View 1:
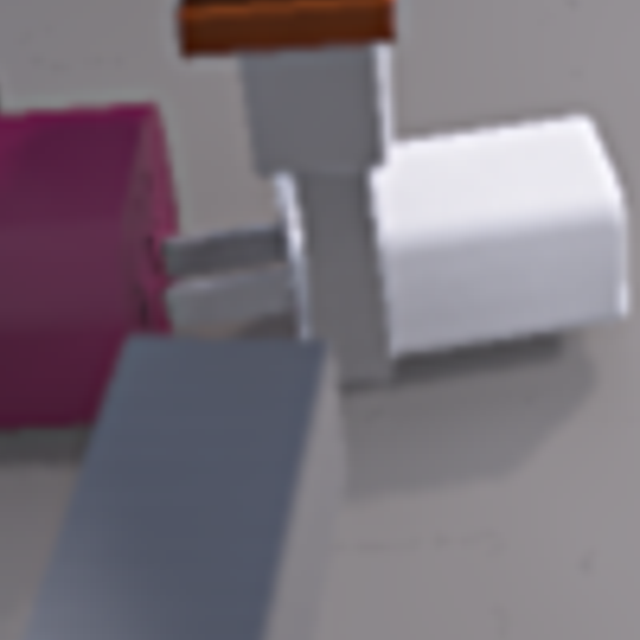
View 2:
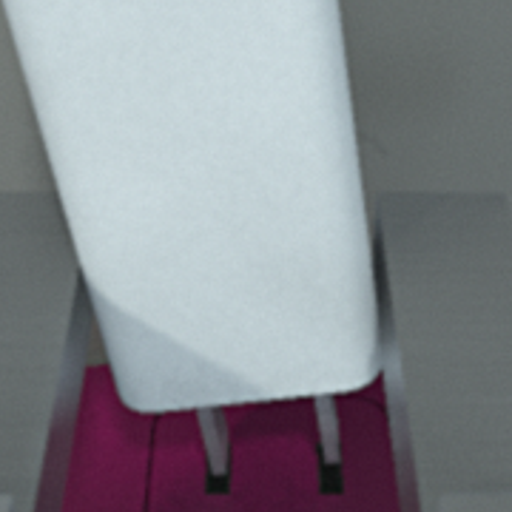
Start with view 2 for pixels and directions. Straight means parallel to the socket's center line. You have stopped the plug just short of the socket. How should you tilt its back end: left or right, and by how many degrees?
Right, 9°
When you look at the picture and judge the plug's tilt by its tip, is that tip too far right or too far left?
The tip is too far right.
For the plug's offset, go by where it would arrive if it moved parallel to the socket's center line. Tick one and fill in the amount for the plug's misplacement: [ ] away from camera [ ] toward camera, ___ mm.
Away from camera, 0.7 mm
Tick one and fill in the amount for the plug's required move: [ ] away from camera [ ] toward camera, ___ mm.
Toward camera, 0.7 mm
